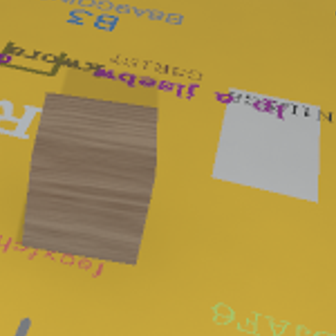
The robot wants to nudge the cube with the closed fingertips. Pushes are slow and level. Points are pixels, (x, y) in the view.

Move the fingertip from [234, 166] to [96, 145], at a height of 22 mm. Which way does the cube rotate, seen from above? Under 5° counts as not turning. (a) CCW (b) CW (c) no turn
a
